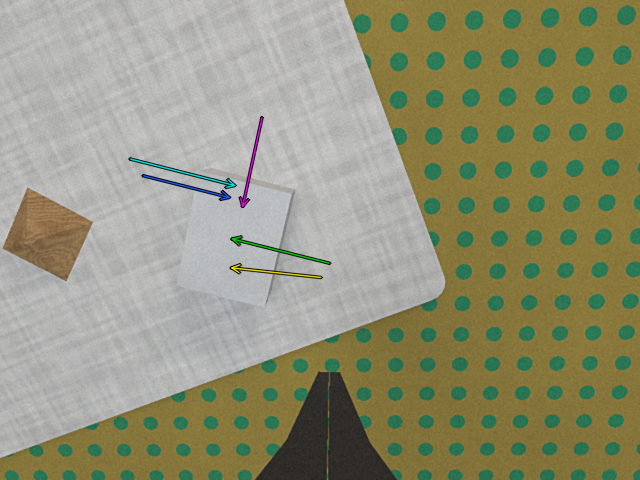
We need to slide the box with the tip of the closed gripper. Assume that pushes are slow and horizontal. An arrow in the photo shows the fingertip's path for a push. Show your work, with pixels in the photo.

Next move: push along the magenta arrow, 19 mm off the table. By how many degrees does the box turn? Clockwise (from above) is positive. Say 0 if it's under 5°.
Center of mass: (237, 236)
Path: (262, 117) to (242, 206)
The line of the push goes through the center of mass.
That leaves almost no lever to turn it.
Answer: 0
